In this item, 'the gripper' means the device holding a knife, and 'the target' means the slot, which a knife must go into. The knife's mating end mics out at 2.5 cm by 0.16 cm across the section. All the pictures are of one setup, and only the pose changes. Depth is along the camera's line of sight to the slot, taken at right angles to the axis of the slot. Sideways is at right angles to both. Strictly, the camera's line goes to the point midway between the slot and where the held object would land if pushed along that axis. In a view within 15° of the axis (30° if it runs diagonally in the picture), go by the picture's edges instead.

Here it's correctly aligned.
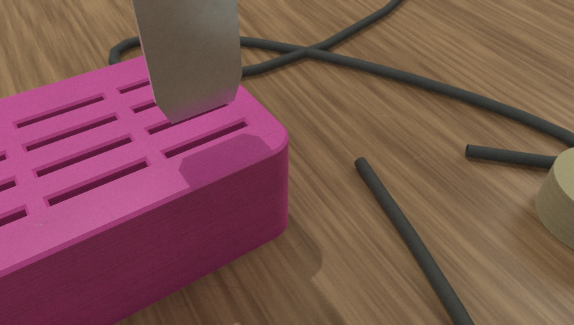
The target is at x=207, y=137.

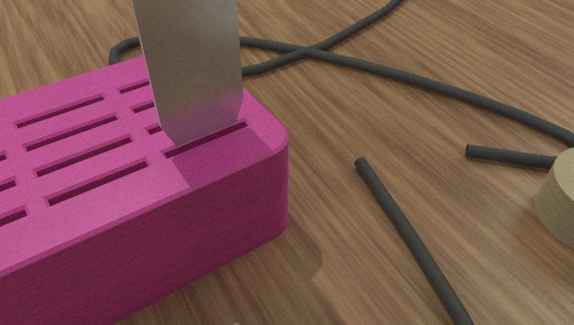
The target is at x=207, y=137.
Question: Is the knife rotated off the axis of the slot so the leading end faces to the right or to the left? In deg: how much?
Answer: 0 degrees
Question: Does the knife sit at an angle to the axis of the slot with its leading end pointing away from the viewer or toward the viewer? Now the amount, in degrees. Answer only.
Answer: 0 degrees
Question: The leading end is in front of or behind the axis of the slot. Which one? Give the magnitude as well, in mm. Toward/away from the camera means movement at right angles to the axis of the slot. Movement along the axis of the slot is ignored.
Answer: 0 mm
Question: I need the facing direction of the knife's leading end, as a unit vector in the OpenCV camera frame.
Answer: [-0.01, 0.72, 0.69]

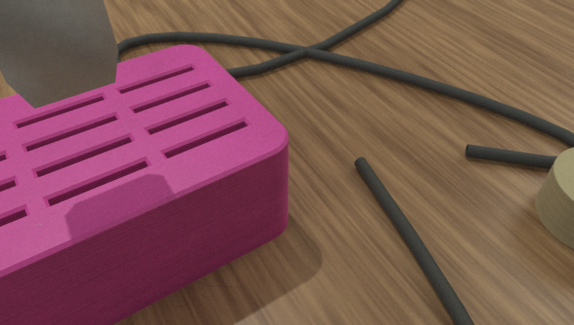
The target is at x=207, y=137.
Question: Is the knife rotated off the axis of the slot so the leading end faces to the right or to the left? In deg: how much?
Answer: 2 degrees right
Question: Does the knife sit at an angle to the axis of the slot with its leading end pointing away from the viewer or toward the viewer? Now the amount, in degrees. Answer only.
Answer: 6 degrees toward
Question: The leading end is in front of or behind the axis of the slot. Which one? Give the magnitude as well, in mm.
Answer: 1 mm in front
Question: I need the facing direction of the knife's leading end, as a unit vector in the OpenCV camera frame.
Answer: [0.05, 0.77, 0.63]
